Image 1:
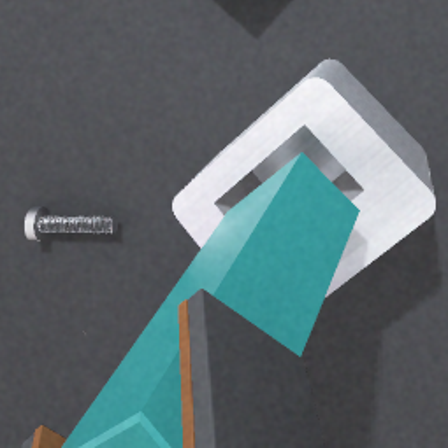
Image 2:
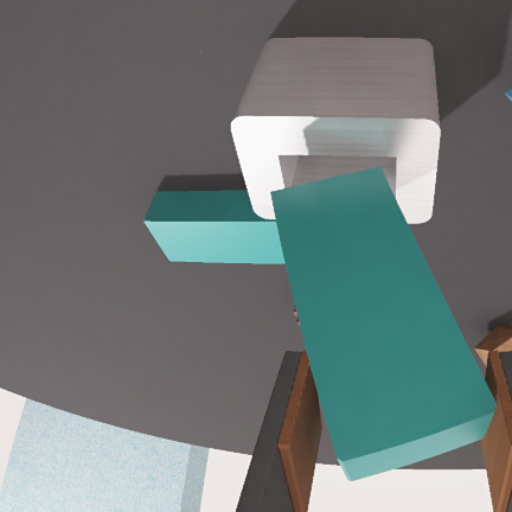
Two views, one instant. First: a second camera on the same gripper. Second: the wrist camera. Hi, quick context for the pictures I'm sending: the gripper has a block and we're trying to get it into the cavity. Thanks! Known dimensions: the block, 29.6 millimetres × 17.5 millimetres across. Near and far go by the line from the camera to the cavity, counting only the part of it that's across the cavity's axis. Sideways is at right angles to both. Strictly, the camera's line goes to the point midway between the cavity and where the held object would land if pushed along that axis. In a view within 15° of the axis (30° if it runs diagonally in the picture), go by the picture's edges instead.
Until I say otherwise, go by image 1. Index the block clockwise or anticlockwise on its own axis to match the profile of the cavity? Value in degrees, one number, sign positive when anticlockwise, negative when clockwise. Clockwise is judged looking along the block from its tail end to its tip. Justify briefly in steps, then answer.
Across its tip, its midline runs from (266, 183) to (315, 235)
Matched to the cavity, that would run from (266, 183) to (314, 235)
So it's rolled about 1° anticlockwise
Answer: -1

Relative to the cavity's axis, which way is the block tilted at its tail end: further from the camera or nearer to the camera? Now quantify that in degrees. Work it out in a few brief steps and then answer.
Tip at (290, 209)
50 mm back along its center line: (195, 377)
If it were straight, that would be at (243, 313)
The difference has a component of 92.0 px further from the camera
At about 5.51 px/mm, that's 92.0 / 5.51 = 16.7 mm
Its tail end leans asin(16.7 / 50) = 20° that way, so its tip points nearer to the camera
Answer: 20° further

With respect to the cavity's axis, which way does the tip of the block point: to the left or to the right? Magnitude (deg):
3° right

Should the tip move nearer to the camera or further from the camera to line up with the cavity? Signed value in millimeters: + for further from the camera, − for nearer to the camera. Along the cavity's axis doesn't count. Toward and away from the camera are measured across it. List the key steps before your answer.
Image 1: tip at (290, 209), cavity at (286, 196)
Image 2: tip at (328, 201), cavity at (338, 181)
Let g be the gap along the axis, d the offset away from image 1's camera, and s the offset to the right in image 1
s ≈ 2.2 mm
In image 1 it looks 2.0 mm out along the axis: 0.35 g + 0.94 d - 0.02 s = 2.0
In image 2 it looks 5.5 mm out along the axis: 0.73 g - 0.35 d - 0.58 s = 5.5
Solving: g = 8.8 mm, d = -1.1 mm
Answer: +1.1
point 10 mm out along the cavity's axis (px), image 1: (279, 210)
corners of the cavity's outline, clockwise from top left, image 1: (213, 203), (304, 124), (364, 190), (267, 268)
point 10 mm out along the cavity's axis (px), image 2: (335, 208)
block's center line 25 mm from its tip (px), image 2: (352, 270)
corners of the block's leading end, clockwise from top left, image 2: (272, 191), (376, 167), (379, 209), (283, 232)
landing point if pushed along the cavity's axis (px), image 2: (332, 177)
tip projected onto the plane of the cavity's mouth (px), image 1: (295, 197)

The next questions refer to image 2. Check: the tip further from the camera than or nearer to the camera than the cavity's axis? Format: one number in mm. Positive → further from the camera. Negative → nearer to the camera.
-1.3

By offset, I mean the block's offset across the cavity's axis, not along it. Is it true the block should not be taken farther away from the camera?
No
